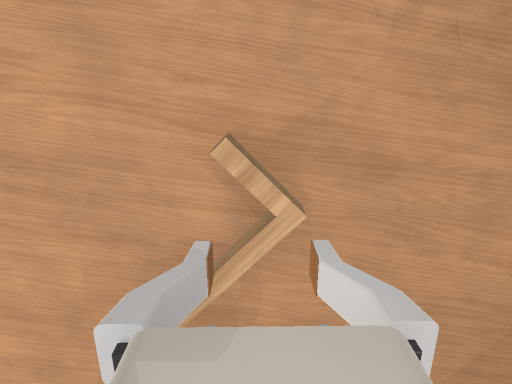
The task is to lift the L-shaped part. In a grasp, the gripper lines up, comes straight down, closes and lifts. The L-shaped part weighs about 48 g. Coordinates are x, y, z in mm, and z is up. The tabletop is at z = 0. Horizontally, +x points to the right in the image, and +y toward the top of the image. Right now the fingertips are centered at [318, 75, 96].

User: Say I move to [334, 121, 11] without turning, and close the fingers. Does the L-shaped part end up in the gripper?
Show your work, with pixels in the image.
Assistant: Open fingertips: [246, 140] and [316, 139]
Their height above the table: 11 mm
Way in: a finger hits the L-shaped part at [245, 157].
Answer: No

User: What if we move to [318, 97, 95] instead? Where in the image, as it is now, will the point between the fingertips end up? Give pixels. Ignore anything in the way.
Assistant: [261, 217]

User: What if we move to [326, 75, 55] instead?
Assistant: [272, 225]
